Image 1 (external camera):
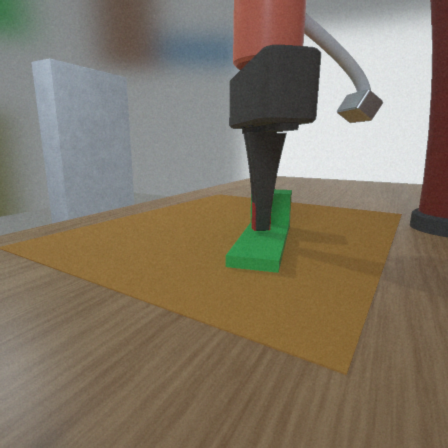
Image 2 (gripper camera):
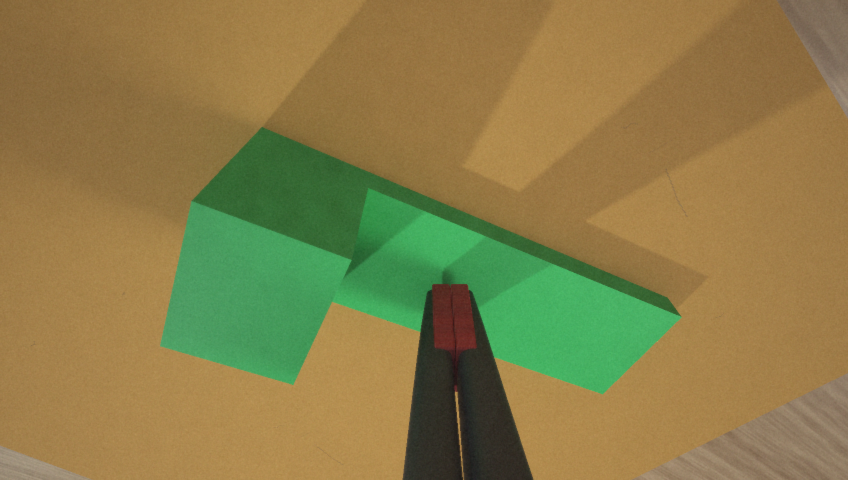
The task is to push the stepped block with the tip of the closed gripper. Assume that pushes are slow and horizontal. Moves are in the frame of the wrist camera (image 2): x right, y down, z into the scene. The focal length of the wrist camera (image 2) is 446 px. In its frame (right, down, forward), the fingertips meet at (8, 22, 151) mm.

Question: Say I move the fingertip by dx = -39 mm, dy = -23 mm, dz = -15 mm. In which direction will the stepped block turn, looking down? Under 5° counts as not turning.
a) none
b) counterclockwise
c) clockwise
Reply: a
